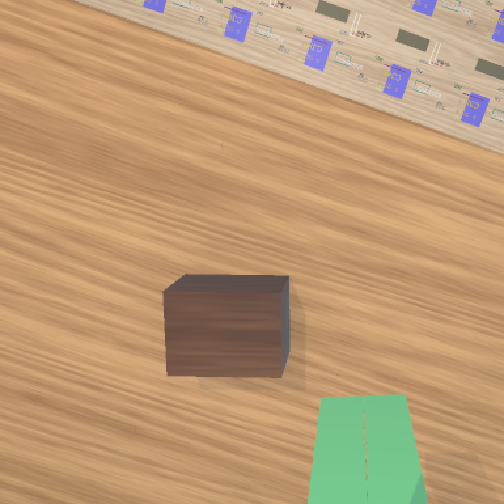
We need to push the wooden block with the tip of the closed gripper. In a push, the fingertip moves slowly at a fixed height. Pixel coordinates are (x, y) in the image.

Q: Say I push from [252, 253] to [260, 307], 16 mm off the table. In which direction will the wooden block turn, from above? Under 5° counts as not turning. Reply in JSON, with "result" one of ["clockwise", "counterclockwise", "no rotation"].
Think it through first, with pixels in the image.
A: In the image, it goes mostly down.
The center of mass is at [231, 323].
The push's line passes right of the center of mass.
Pushing down, right of the center of mass, turns it clockwise.
Answer: {"result": "clockwise"}
